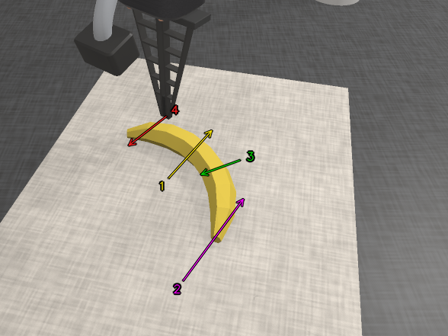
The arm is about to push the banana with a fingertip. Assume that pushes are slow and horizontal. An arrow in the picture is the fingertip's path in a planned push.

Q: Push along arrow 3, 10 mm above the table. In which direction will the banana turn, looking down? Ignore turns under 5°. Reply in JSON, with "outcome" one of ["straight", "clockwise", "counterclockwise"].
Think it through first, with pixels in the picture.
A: The push goes from (239, 160) to (201, 174).
In the picture, it goes mostly left.
The center of mass is at (195, 162).
The push's line passes below the center of mass.
Pushing left, below the center of mass, turns it clockwise.
Answer: {"outcome": "clockwise"}
